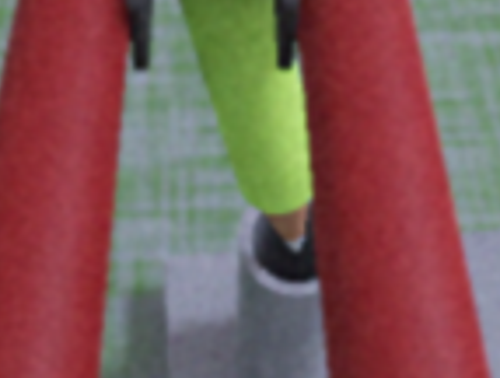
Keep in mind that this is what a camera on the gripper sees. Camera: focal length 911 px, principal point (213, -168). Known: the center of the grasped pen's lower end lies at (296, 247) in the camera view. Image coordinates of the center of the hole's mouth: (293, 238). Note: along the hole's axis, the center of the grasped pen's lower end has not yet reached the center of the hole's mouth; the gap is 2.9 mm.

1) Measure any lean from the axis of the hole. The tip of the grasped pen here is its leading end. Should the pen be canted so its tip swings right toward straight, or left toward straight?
Left
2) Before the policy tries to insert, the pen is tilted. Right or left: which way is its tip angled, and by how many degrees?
Right, 11 degrees
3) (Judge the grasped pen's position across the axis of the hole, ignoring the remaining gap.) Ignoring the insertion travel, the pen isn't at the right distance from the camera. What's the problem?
It's too close to the camera.
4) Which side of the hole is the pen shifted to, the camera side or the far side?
The camera side, 2.7 mm.
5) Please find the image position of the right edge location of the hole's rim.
(336, 245)
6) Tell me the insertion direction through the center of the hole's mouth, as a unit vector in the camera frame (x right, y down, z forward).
[0.00, 0.77, 0.63]
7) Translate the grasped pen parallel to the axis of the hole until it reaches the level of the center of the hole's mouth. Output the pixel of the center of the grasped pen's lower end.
(295, 256)
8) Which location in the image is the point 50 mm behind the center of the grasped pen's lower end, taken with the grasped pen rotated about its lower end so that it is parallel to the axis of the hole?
(322, 29)
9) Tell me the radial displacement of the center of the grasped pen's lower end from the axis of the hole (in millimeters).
2.8 mm
